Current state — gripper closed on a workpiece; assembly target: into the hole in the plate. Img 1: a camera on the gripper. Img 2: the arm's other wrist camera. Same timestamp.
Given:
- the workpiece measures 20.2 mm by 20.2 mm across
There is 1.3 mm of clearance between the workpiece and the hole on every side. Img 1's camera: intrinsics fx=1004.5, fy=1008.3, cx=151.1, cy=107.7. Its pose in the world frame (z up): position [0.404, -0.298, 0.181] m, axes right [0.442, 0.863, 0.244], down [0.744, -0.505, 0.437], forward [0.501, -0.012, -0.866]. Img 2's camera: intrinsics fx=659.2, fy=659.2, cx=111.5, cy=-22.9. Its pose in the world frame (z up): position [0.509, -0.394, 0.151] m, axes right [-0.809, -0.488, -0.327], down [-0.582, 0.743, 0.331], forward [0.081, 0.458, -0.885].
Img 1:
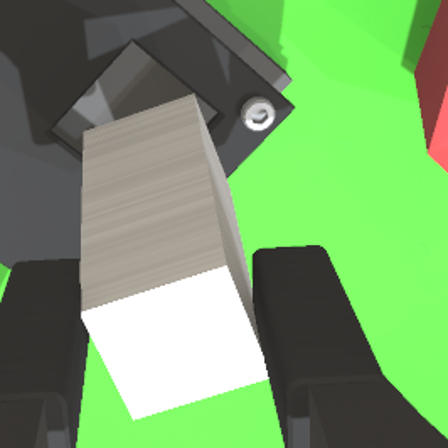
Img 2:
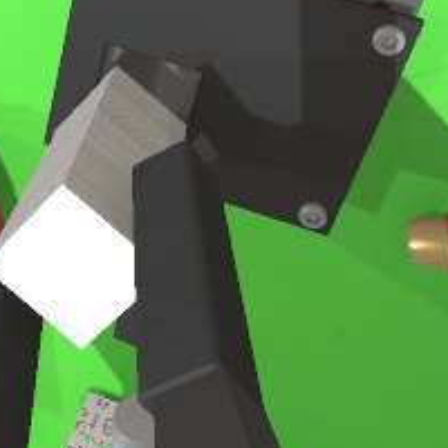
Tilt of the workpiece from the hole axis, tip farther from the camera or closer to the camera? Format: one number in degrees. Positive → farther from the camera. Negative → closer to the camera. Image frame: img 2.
9

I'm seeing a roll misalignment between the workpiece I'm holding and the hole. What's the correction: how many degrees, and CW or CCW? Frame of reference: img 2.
26° CCW

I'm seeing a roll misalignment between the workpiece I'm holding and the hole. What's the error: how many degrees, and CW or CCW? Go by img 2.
26° CW

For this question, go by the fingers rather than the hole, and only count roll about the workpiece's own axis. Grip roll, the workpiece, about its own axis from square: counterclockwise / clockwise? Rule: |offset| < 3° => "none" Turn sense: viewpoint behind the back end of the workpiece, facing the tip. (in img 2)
counterclockwise

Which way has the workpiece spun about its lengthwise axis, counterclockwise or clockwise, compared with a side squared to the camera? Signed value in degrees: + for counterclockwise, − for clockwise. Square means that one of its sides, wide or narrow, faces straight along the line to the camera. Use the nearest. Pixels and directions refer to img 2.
-23

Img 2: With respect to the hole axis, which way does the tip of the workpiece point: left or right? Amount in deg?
1° left
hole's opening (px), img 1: [136, 124]
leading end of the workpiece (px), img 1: [158, 160]
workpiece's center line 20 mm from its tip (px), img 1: [165, 224]
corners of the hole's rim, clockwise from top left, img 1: [132, 42], [220, 116], [139, 201], [49, 133]
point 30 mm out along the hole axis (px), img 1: [165, 199]
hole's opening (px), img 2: [143, 100]
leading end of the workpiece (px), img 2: [122, 125]
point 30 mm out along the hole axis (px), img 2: [115, 181]
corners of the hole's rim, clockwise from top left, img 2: [107, 45], [202, 74], [178, 152], [89, 124]
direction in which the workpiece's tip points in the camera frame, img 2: [0.17, -0.23, 0.96]
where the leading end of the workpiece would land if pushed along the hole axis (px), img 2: [132, 97]
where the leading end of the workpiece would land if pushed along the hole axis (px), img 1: [146, 132]

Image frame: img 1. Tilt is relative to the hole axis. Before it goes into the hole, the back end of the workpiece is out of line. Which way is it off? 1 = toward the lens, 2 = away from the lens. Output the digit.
2

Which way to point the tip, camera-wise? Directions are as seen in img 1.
Away from the camera.

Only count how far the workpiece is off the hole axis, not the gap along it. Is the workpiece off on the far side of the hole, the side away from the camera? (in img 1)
Yes

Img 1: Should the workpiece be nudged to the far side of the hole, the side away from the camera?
No
